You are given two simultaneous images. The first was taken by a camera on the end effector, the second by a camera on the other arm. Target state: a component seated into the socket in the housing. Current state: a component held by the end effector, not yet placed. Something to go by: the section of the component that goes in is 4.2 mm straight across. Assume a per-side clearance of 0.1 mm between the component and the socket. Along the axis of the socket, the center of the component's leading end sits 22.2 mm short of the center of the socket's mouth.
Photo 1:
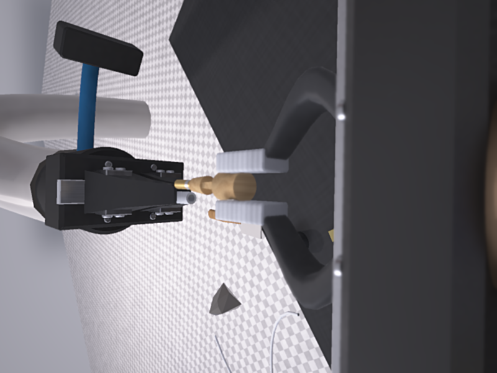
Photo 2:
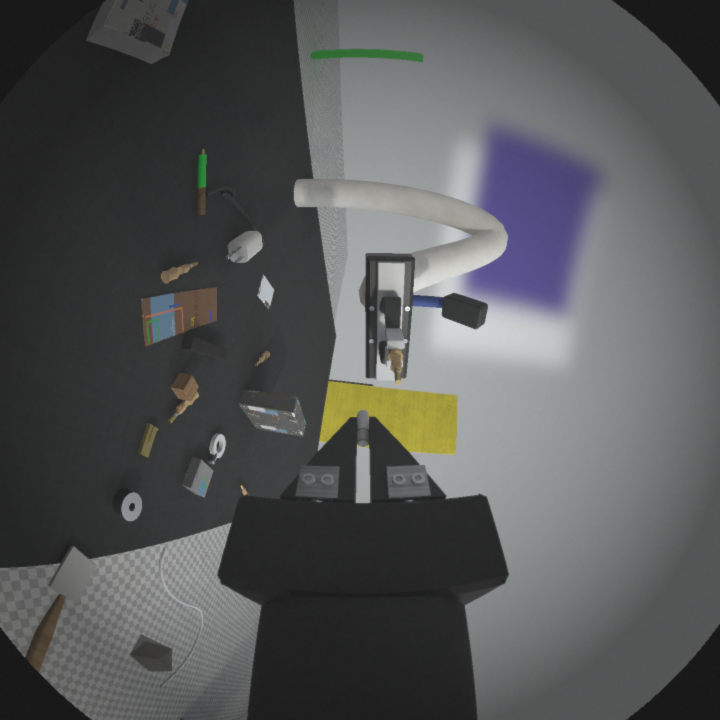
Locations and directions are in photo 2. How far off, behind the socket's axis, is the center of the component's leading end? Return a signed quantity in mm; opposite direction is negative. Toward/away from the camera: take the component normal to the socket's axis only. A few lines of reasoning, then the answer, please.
Photo 2: tip at [398, 382], socket at [362, 414]
Photo 1: tip at [178, 184], socket at [191, 198]
Let g be the gap along the axis, d the offset away from photo 2's camera, and s the offset to the right in photo 2
s ≈ 24.0 mm
In photo 2 it looks 20.7 mm out along the axis: 0.68 g - 0.73 d + 0.08 s = 20.7
In photo 1 it looks -6.1 mm across the axis (down is positive): 1.0 d - 0.04 s = -6.1
Solving: g = 22.1 mm, d = -5.1 mm
Answer: -5.1

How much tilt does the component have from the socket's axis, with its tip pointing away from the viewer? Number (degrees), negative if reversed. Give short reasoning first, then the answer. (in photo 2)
Tip at [398, 382]
30 mm back along its center line: [395, 359]
If it were straight, that would be at [393, 358]
The difference has a component of 0.7 px away from the viewer
At about 1.14 px/mm, that's 0.7 / 1.14 = 0.6 mm
Its rear end leans asin(0.6 / 30) = 1° that way, so its tip points toward the viewer
Answer: -1

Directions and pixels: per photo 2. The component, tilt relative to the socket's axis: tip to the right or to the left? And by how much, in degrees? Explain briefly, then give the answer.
Tip at [398, 382]
30 mm back along its center line: [395, 359]
If it were straight, that would be at [393, 358]
The difference has a component of 2.2 px to the right
At about 1.33 px/mm, that's 2.2 / 1.33 = 1.7 mm
Its rear end leans asin(1.7 / 30) = 3° that way, so its tip points to the left
Answer: Left, 3°
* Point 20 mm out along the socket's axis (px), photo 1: [214, 199]
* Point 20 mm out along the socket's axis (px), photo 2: [362, 393]
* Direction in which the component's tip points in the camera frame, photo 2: [-0.07, 0.52, -0.85]
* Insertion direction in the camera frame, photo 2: [-0.01, 0.53, -0.85]
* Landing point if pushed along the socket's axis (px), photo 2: [402, 404]
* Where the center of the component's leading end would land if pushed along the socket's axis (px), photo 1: [154, 183]
